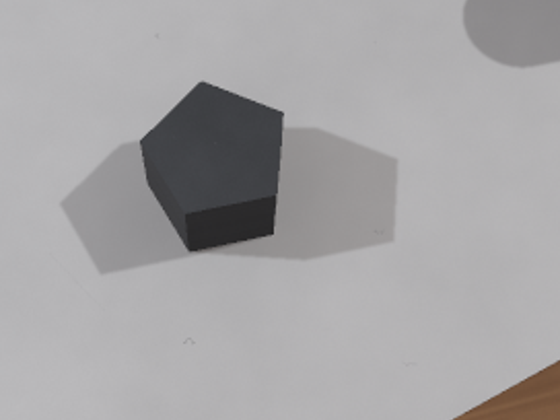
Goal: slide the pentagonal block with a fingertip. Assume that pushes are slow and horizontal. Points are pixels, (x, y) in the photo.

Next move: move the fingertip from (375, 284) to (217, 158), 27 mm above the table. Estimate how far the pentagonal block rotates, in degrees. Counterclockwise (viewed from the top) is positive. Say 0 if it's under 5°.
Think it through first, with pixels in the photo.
In the photo, it goes mostly left.
The center of mass is at (218, 169). Projected to the push's height, it's at (217, 158).
The push's line passes through the center of mass.
Pushing left, through the center of mass, slides it with almost no turn.
Answer: 0
